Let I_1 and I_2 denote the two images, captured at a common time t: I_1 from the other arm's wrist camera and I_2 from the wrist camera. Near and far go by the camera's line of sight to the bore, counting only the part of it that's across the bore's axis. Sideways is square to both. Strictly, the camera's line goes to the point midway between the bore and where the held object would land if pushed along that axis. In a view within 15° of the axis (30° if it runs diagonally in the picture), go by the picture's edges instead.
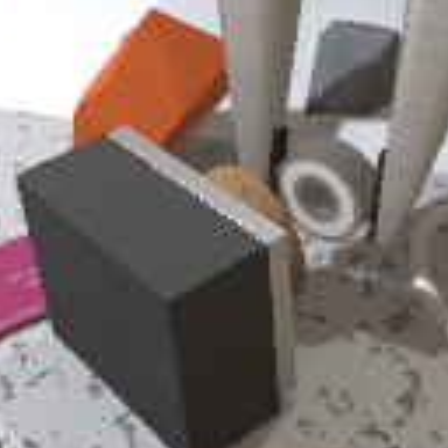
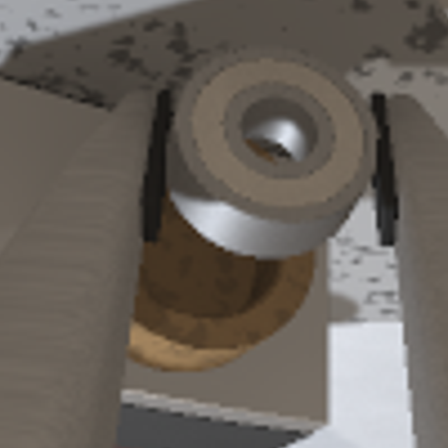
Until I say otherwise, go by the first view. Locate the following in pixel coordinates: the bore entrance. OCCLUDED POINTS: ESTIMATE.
(254, 234)

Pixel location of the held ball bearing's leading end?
(316, 198)

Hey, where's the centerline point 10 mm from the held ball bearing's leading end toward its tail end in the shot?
(334, 183)

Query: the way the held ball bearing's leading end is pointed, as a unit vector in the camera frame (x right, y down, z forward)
[-0.64, 0.46, -0.62]

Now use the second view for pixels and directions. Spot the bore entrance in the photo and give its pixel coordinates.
(200, 228)

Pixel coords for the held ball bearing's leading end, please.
(262, 169)

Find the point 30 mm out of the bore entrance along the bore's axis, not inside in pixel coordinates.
(276, 156)

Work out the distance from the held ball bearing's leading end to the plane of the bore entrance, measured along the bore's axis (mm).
25.0 mm

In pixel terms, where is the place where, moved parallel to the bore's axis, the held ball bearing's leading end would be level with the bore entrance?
(200, 228)

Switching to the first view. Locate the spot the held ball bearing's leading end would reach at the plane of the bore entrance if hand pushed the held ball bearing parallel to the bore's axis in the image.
(254, 234)

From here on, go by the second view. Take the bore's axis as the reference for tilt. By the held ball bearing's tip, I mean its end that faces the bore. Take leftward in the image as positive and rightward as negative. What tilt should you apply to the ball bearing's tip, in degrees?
11°

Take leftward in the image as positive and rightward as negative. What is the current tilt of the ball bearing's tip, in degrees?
-11°

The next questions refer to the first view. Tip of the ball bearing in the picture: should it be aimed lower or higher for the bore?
higher

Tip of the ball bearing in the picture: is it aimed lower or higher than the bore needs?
lower
